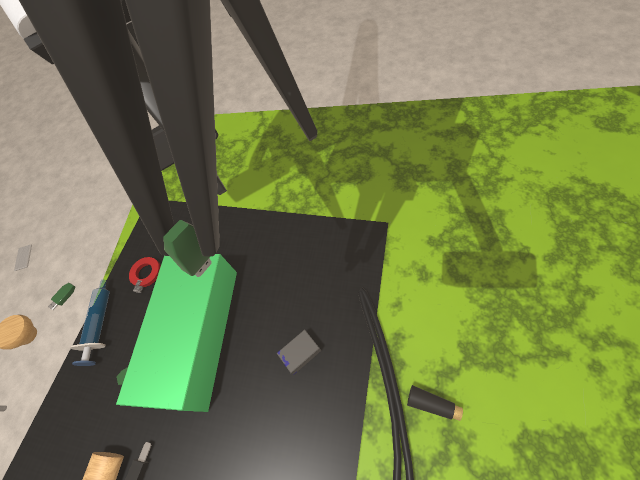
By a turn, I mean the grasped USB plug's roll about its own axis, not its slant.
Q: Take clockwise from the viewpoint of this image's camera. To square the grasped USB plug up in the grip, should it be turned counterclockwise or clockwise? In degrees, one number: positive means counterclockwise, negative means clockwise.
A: 30
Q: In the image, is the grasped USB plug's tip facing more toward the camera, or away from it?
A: away
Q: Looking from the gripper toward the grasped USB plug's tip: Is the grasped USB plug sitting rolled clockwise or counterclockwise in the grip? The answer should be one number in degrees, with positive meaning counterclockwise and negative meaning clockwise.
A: -30
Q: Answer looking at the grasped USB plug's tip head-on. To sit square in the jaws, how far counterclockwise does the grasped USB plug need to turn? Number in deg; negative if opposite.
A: -30
